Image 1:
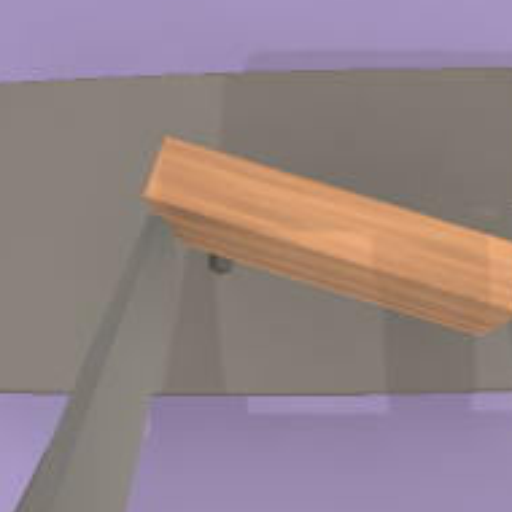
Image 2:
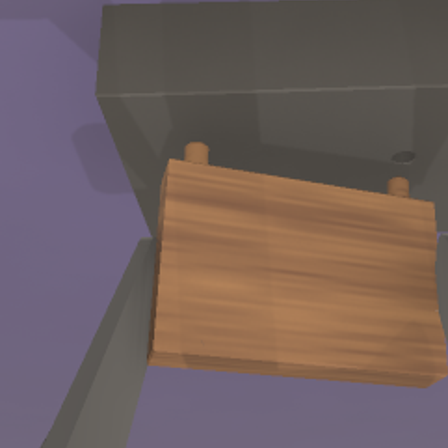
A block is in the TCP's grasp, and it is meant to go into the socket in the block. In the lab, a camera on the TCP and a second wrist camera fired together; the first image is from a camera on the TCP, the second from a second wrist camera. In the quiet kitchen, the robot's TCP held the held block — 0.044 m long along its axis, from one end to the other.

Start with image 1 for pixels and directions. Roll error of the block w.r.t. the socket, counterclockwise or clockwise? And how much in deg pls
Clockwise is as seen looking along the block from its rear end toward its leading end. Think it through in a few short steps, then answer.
Across its leading end, its midline runs from (214, 232) to (464, 309)
Matched to the socket, that would run from (207, 272) to (469, 269)
So it's rolled about 18° clockwise
=> 18° clockwise
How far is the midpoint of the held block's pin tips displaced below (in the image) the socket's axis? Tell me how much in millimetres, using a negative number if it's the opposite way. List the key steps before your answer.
Leading end at (338, 271), socket at (337, 258)
Gap along the axis ≈ 2.3 mm
Pushed straight in, it lands at (338, 273)
Its miss has a component of 14.7 px down in the image
Scale that way ≈ 5.38 px/mm
Offset = 14.7 / 5.38 = 2.7 mm
=> +2.7
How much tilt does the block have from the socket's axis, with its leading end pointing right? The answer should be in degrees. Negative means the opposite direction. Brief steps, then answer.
Leading end at (338, 271)
30 mm back along its center line: (339, 240)
If it were straight, that would be at (331, 240)
The difference has a component of 8.3 px right
At about 6.64 px/mm, that's 8.3 / 6.64 = 1.3 mm
Its rear end leans asin(1.3 / 30) = 2° that way, so its leading end points left
=> -2
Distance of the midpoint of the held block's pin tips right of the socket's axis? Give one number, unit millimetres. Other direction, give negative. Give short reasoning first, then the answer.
Leading end at (338, 271), socket at (337, 258)
Gap along the axis ≈ 2.3 mm
Pushed straight in, it lands at (338, 273)
Its miss has a component of 1.3 px right
Scale that way ≈ 5.45 px/mm
Offset = 1.3 / 5.45 = 0.2 mm
=> +0.2
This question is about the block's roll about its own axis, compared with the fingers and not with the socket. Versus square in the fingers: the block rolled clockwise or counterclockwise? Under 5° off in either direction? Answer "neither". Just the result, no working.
Clockwise
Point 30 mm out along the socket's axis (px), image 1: (330, 226)
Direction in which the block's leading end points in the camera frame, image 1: [-0.05, 0.21, 0.98]
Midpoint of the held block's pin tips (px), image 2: (301, 164)
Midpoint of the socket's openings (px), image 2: (302, 161)
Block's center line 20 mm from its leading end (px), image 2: (301, 252)
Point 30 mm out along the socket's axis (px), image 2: (308, 294)
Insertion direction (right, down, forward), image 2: [-0.06, -0.90, 0.43]
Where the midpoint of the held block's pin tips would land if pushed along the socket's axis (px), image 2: (301, 154)
